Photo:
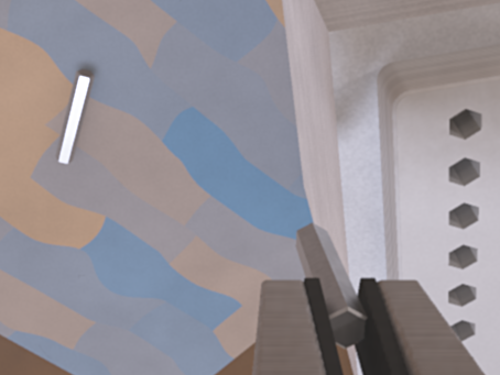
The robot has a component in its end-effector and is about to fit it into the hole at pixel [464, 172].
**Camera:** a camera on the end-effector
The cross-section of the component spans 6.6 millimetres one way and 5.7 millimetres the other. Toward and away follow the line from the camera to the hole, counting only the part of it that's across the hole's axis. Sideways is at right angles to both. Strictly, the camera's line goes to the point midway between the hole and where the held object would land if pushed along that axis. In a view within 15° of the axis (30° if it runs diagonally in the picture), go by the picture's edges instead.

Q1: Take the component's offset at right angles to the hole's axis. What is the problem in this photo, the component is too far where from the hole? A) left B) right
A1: A
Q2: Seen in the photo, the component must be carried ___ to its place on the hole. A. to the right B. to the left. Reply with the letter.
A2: A
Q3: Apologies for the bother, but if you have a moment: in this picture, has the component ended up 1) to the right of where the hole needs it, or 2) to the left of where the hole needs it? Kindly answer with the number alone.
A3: 2
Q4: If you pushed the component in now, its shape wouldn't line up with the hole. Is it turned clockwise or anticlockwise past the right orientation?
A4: It's turned clockwise past it.
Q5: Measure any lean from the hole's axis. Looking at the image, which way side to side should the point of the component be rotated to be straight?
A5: Right
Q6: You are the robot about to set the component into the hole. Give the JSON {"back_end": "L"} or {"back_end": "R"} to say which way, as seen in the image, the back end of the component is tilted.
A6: {"back_end": "R"}
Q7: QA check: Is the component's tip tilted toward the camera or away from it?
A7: The tip is tilted 17° away from the camera.
